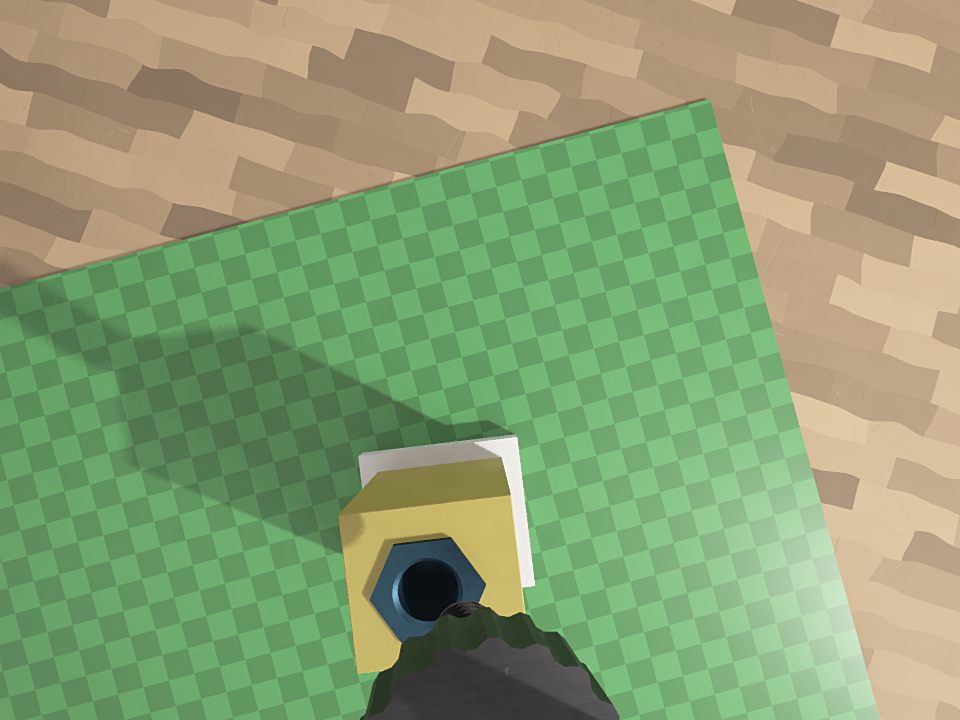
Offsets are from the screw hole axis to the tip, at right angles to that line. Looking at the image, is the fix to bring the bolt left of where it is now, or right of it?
The fix is to bring it left.

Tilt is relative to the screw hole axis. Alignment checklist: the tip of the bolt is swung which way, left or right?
left

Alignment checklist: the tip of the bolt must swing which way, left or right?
right

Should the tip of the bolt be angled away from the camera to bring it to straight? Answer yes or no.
no

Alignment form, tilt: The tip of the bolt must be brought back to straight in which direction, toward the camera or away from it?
The tip must be brought back 10° toward the camera.

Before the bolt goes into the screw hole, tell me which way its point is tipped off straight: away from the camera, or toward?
Away
